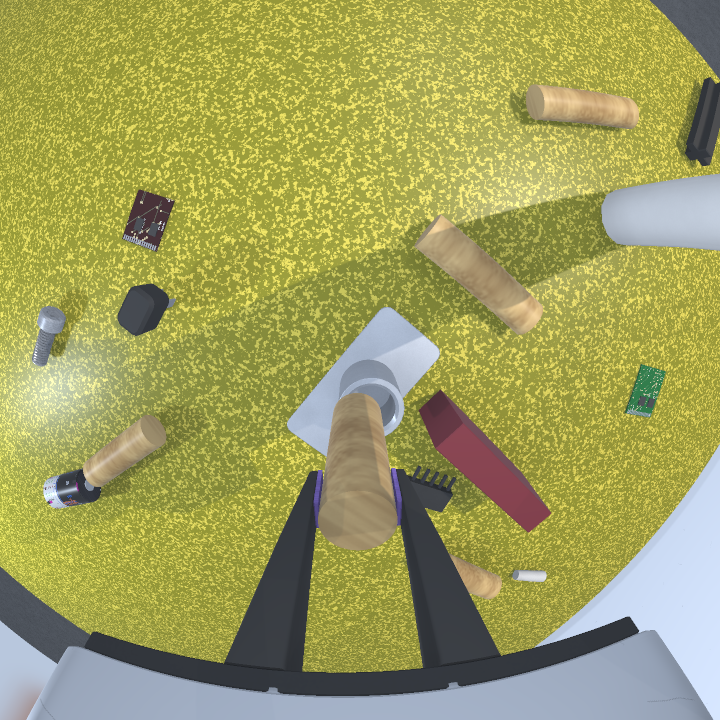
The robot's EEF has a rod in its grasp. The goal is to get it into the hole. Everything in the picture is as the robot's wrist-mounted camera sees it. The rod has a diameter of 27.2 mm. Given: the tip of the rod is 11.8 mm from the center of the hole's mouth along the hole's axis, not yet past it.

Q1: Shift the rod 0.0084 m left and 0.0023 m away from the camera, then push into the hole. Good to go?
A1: No. That move goes the wrong way. Move the rod 0.0084 m right and 0.0023 m away from the camera. Then guide it straight in.
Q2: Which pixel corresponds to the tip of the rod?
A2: x=357, y=415
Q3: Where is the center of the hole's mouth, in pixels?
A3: x=371, y=409
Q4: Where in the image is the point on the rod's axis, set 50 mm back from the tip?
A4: x=357, y=460
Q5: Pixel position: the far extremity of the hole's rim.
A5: x=372, y=431
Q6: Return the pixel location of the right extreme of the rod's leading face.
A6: x=381, y=413
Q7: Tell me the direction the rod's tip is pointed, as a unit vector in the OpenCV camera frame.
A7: [0.00, -0.26, 0.96]
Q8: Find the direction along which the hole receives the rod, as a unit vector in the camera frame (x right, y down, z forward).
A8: [-0.01, -0.26, 0.96]
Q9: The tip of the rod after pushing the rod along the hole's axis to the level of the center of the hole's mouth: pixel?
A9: x=356, y=407
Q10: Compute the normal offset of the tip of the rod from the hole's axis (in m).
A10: 0.0088 m
